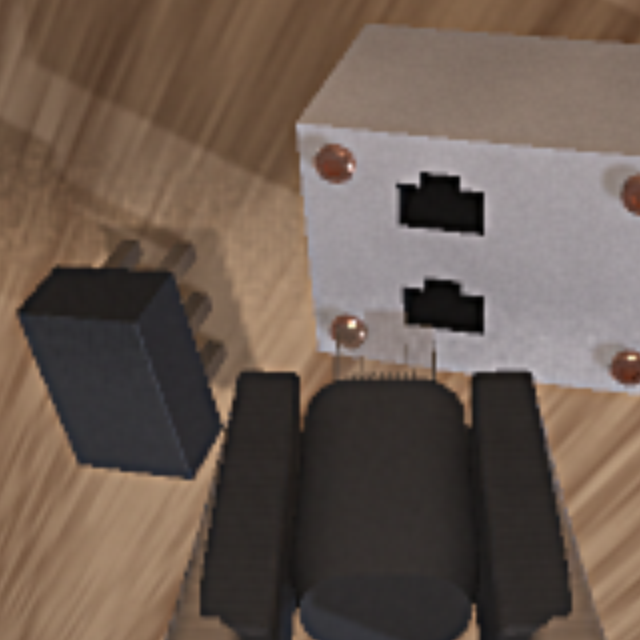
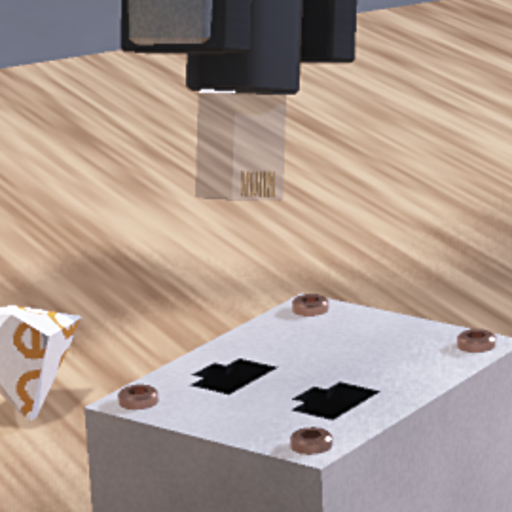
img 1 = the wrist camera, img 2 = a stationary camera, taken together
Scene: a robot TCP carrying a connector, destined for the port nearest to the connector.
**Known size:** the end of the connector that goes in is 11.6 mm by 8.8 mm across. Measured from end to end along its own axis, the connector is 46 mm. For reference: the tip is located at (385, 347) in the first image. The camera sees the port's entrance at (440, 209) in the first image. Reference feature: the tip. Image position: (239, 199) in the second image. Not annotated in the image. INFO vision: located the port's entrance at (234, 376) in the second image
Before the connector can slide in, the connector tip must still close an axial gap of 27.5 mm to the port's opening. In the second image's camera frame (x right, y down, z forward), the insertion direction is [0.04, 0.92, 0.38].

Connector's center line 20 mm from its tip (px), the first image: (385, 445)
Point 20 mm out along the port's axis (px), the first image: (401, 294)
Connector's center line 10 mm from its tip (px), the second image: (241, 128)
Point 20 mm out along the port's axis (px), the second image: (227, 246)
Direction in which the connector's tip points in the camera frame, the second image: [-0.03, 1.00, 0.09]
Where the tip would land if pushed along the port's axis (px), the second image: (248, 379)
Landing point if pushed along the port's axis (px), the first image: (440, 224)
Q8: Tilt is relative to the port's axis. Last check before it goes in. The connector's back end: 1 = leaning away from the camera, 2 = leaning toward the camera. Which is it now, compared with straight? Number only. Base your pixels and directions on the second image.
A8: 1
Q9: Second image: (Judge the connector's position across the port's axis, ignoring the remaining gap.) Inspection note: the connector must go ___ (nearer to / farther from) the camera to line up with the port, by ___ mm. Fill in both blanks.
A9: Farther from, 2 mm
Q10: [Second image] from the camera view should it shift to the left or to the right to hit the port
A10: to the left
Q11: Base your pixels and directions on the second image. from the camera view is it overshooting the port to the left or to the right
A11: to the right
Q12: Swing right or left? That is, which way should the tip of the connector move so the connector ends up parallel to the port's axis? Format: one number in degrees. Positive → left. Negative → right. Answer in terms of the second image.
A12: -5
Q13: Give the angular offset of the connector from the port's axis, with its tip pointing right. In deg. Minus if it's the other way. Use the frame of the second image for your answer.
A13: -5
